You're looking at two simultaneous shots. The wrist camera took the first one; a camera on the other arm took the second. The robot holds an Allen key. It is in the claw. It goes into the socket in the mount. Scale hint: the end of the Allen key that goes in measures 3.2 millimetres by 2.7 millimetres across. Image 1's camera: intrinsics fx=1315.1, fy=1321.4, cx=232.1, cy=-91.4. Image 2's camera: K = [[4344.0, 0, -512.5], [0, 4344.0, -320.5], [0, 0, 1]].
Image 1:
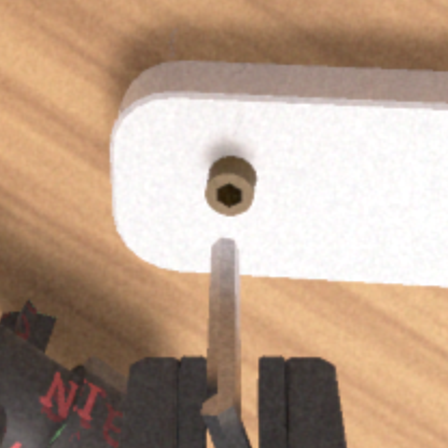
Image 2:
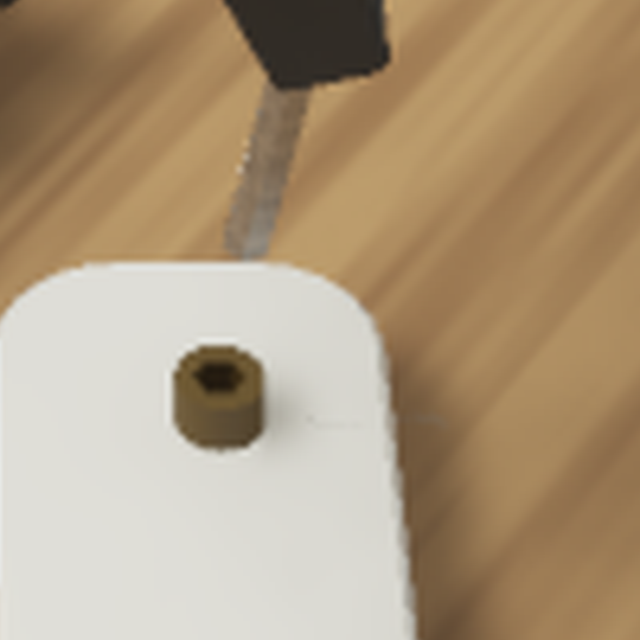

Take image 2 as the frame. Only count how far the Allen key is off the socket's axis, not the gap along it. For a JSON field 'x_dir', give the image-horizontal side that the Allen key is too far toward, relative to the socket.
right
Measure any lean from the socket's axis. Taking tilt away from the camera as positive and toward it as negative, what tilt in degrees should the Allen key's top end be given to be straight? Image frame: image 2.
+5.4°
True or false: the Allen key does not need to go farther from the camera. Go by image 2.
False
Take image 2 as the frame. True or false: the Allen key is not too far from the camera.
True
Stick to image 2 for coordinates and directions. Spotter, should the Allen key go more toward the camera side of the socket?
No
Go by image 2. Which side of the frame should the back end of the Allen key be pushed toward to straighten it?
Left
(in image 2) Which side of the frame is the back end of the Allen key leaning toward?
Right
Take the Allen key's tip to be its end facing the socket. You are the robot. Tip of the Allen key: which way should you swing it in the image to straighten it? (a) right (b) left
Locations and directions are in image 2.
a
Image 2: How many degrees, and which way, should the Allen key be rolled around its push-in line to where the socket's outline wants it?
18.3° clockwise.
